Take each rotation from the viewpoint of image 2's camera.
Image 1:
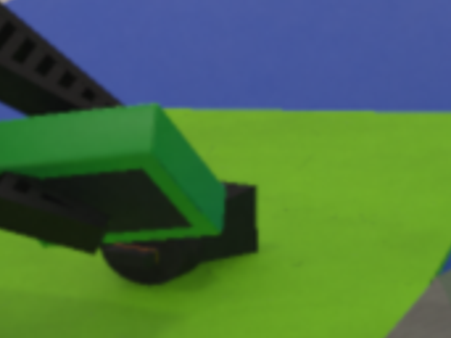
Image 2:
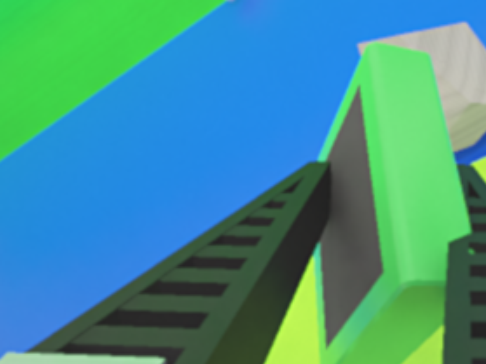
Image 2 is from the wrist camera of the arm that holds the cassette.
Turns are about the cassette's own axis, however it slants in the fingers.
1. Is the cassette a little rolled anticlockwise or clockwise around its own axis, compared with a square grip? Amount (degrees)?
clockwise, 25°
